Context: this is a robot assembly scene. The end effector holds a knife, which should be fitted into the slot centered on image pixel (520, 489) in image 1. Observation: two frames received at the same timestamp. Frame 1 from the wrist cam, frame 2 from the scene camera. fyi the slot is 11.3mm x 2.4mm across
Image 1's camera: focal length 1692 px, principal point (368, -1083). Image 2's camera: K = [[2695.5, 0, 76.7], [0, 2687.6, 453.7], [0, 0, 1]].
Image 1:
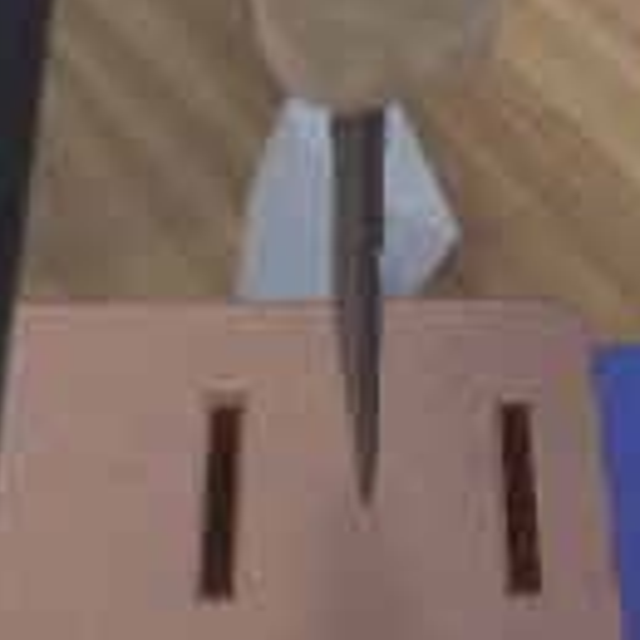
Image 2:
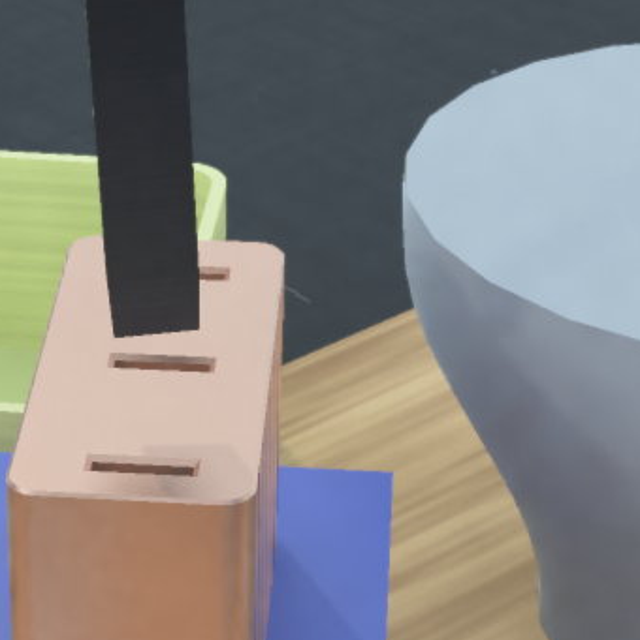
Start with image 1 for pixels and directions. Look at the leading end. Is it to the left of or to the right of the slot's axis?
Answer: Left

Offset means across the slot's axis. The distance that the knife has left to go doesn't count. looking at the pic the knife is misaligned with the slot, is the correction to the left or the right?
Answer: to the right

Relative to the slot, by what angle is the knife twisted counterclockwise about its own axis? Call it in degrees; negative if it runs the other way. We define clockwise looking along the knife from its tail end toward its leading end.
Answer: 11

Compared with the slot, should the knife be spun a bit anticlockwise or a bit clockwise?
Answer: clockwise

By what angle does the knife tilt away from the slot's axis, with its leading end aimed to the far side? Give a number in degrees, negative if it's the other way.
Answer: 3

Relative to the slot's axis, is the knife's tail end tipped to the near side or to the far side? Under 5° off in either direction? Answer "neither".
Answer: neither
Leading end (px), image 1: (353, 422)
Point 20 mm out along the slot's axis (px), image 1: (530, 355)
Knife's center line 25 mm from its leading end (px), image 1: (354, 263)
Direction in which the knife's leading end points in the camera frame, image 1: [-0.01, 0.87, 0.49]
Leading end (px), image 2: (156, 332)
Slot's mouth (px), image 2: (142, 464)
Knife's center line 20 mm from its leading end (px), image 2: (145, 171)
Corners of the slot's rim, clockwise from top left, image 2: (92, 456), (194, 462), (192, 473), (89, 467)
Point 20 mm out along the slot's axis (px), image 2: (141, 304)
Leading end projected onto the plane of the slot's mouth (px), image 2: (156, 406)
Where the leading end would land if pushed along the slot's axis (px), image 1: (354, 485)

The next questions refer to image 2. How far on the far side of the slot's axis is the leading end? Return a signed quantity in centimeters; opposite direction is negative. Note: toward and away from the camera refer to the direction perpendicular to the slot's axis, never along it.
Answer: 1.3

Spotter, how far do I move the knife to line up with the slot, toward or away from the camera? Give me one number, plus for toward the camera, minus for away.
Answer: +13 mm
